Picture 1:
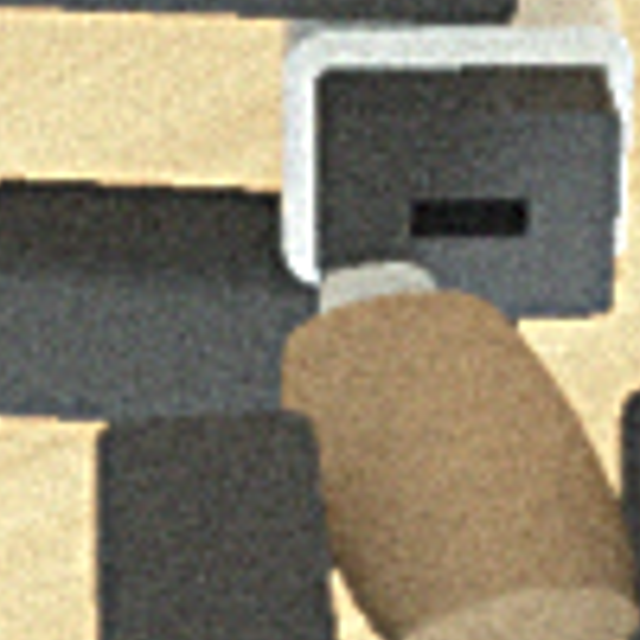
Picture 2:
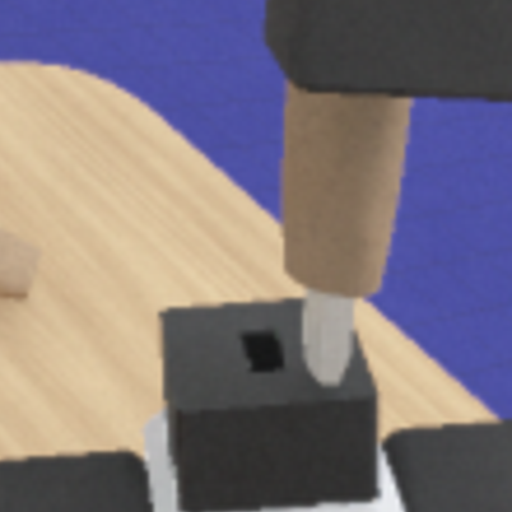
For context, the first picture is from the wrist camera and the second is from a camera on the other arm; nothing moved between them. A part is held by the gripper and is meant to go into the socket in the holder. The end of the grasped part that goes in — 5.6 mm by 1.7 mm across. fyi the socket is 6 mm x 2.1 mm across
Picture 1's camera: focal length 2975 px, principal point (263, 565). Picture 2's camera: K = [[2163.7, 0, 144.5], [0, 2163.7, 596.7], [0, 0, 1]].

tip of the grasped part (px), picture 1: (366, 276)
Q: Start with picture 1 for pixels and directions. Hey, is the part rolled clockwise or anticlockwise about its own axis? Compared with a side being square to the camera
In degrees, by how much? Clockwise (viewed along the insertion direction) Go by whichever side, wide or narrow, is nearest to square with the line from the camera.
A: clockwise, 18°
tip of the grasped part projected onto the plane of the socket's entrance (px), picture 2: (322, 382)
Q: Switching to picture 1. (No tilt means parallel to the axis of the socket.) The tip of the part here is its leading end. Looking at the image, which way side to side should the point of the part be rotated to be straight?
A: Right
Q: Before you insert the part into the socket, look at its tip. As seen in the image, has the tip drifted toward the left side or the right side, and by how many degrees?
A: The left side, 9 degrees
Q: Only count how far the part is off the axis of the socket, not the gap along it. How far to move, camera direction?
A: 2.0 mm toward the camera.
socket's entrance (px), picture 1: (468, 219)
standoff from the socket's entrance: 0.5 mm
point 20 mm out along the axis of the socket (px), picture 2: (252, 14)
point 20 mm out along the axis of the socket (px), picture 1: (504, 398)
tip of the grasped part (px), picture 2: (322, 374)
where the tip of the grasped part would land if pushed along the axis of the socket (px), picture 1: (365, 272)
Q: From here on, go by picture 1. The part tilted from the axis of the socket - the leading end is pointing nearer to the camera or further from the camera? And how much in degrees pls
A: nearer, 9°
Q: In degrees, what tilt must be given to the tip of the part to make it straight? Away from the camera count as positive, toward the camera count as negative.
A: +9°
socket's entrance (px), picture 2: (263, 350)
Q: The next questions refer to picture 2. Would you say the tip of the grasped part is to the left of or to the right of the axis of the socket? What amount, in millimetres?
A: right, 3.4 mm
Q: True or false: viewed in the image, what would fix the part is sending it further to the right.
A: False
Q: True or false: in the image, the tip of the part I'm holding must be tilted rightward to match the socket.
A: True
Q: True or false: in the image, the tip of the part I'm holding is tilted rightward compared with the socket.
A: False
